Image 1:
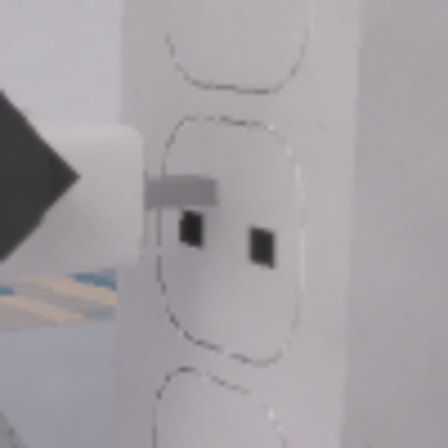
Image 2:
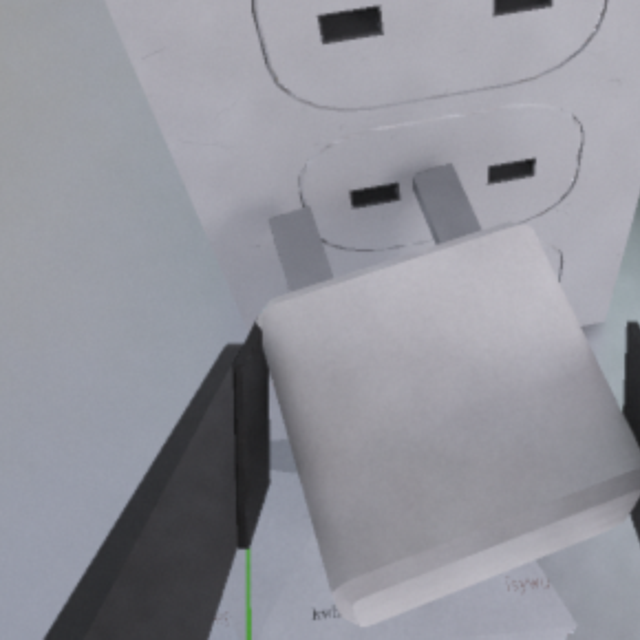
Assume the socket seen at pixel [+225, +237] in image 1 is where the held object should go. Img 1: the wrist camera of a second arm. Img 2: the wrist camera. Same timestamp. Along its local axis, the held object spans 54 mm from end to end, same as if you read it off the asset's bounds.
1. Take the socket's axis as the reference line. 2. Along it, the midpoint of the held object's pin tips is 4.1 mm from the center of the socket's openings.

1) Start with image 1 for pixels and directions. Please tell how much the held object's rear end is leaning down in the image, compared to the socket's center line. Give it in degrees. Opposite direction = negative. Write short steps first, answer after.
Tip at [163, 181]
10 mm back along its center line: [111, 183]
If it were straight, that would be at [106, 182]
The difference has a component of 1.7 px down in the image
At about 6.5 px/mm, that's 1.7 / 6.5 = 0.3 mm
Its rear end leans asin(0.3 / 10) = 2° that way, so its tip points up in the image
Final answer: 2
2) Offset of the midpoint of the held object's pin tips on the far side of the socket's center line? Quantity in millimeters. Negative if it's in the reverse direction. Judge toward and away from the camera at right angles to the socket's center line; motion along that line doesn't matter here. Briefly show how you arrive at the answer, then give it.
Image 1: tip at [163, 181], socket at [225, 237]
Image 2: tip at [361, 195], socket at [443, 183]
Let g be the gap along the axis, d the offset away from image 1's camera, and s the offset downward in image 1
s ≈ -9.0 mm
In image 1 it looks 9.4 mm out along the axis: 0.87 g + 0.49 d + 0.01 s = 9.4
In image 2 it looks -12.3 mm across the axis (right is positive): -1.0 d + 0.02 s = -12.3
Solving: g = 4.1 mm, d = 12.1 mm
Final answer: 12.1
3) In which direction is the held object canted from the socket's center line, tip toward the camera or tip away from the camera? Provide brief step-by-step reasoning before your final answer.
Tip at [163, 181]
10 mm back along its center line: [111, 183]
If it were straight, that would be at [106, 182]
The difference has a component of 4.3 px toward the camera
At about 2.78 px/mm, that's 4.3 / 2.78 = 1.5 mm
Its rear end leans asin(1.5 / 10) = 9° that way, so its tip points away from the camera
Final answer: Away
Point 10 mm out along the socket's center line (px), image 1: [167, 239]
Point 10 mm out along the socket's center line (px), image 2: [456, 238]
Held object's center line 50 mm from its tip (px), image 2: [487, 528]
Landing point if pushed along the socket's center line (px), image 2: [357, 172]
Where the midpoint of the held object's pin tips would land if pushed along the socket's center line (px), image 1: [186, 180]
